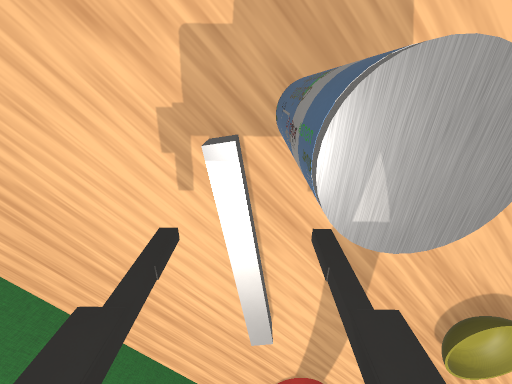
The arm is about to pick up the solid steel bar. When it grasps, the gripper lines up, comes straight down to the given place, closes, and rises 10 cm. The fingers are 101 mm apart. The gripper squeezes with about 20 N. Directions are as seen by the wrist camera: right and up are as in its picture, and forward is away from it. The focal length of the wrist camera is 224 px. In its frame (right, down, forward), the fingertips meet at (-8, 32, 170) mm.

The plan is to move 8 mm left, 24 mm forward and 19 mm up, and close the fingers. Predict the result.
It swings in the fingers, since they grip too far from its center of mass.

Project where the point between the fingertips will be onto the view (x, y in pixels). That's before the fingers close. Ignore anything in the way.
(236, 206)

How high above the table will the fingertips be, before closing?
14 mm

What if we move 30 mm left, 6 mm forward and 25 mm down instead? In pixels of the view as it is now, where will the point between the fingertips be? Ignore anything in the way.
(208, 264)

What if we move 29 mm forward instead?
(246, 227)

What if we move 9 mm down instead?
(245, 245)

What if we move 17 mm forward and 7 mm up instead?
(246, 221)

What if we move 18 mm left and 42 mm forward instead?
(228, 225)

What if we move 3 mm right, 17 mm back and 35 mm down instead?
(248, 289)

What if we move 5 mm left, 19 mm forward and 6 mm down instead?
(240, 236)
